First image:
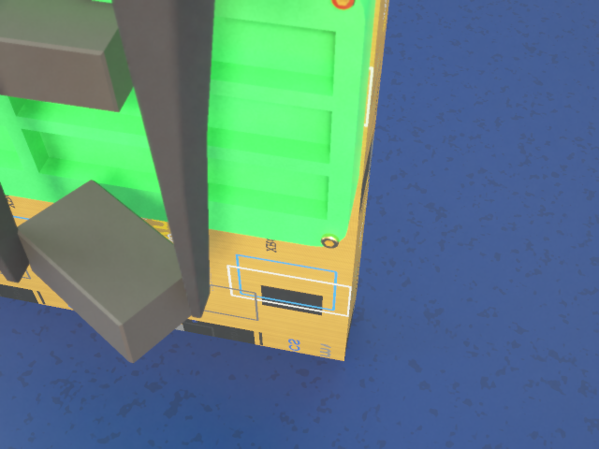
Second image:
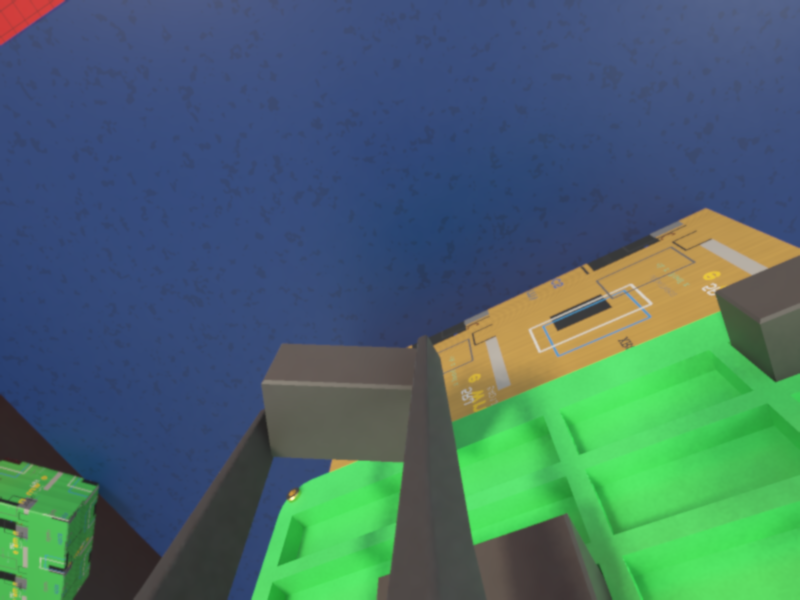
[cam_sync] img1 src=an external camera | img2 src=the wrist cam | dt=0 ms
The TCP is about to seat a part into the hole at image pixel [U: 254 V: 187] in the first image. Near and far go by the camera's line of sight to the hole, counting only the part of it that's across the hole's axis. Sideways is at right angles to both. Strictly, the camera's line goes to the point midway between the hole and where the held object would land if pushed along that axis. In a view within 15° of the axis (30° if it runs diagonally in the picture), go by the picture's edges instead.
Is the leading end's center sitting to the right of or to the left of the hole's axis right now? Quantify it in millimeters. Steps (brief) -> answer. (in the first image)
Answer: Leading end at (148, 240), hole at (254, 187)
Gap along the axis ≈ 29.1 mm
Pushed straight in, it lands at (179, 169)
Its miss has a component of 76.3 px left
Scale that way ≈ 3.18 px/mm
Offset = 76.3 / 3.18 = 24.0 mm
=> Left, 24.0 mm
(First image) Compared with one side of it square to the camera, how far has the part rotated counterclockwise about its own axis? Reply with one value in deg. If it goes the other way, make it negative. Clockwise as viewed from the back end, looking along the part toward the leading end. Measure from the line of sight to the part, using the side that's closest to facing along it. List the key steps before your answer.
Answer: Across its leading end, its midline runs from (100, 201) to (200, 283)
Square to the camera, that would run from (101, 178) to (194, 300)
So it's rolled about 36° counterclockwise
=> 36
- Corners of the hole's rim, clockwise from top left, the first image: (178, 153), (329, 176), (326, 220), (186, 197)
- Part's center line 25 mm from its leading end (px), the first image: (78, 291)
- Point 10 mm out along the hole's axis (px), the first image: (246, 210)
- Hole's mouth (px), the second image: (341, 518)
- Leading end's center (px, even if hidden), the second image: (356, 438)
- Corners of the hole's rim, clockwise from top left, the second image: (292, 515), (402, 471), (400, 521), (276, 566)
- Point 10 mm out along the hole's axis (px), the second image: (325, 498)
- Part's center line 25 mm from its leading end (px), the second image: (354, 370)
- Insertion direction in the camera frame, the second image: [0.49, 0.80, 0.35]
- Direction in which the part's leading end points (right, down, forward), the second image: [-0.01, 0.89, 0.45]
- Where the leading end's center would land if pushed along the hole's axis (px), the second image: (403, 500)
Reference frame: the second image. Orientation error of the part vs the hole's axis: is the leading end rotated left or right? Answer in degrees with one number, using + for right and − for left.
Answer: -23
